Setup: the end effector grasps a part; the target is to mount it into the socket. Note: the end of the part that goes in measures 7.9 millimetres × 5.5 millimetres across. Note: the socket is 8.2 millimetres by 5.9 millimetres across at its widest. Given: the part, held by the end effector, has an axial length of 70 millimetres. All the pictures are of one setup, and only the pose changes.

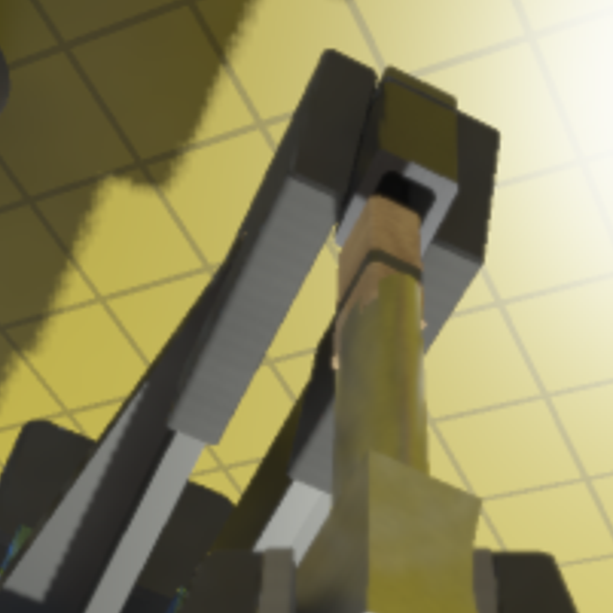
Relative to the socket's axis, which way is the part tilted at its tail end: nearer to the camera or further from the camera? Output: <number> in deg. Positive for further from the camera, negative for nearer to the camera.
0.1
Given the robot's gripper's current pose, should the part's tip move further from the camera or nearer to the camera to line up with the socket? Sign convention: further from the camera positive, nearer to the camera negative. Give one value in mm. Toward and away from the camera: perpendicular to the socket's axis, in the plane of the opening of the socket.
-0.5
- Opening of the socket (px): x=395, y=214

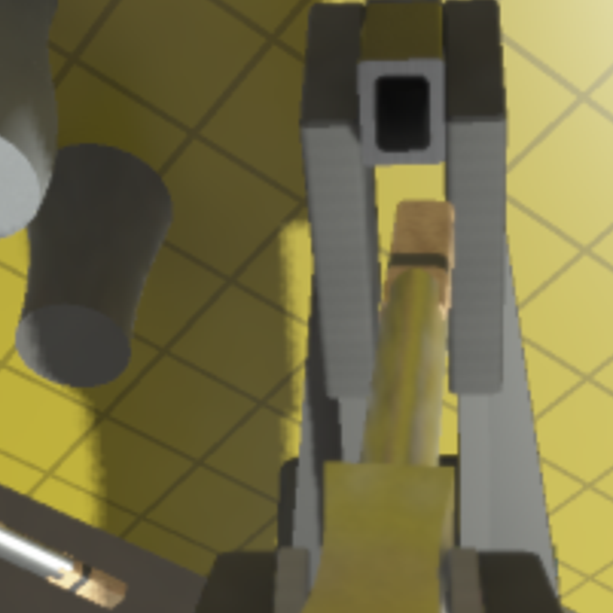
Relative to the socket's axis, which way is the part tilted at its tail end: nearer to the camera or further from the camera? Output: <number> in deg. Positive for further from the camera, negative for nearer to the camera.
0.1
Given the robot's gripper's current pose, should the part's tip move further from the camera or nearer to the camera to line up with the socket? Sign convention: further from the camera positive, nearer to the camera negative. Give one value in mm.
-5.5
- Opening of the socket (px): x=402, y=113

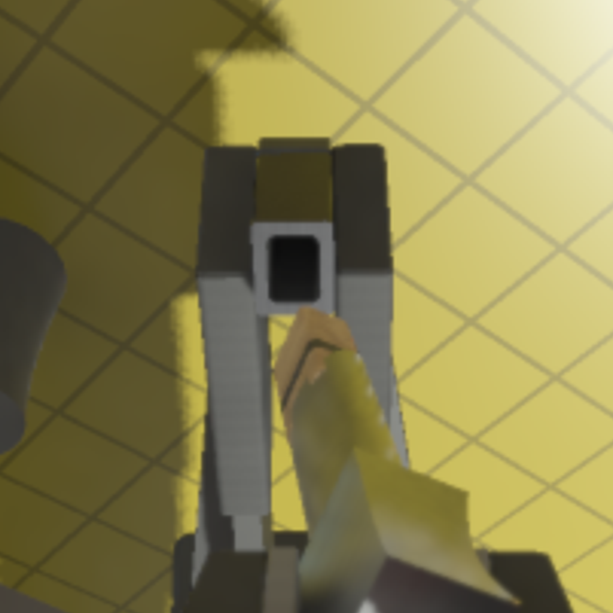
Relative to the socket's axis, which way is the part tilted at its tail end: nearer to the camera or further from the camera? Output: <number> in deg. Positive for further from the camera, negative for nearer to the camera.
-12.2
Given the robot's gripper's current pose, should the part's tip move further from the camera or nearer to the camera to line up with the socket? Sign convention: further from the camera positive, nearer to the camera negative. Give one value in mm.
0.1
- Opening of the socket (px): x=293, y=269
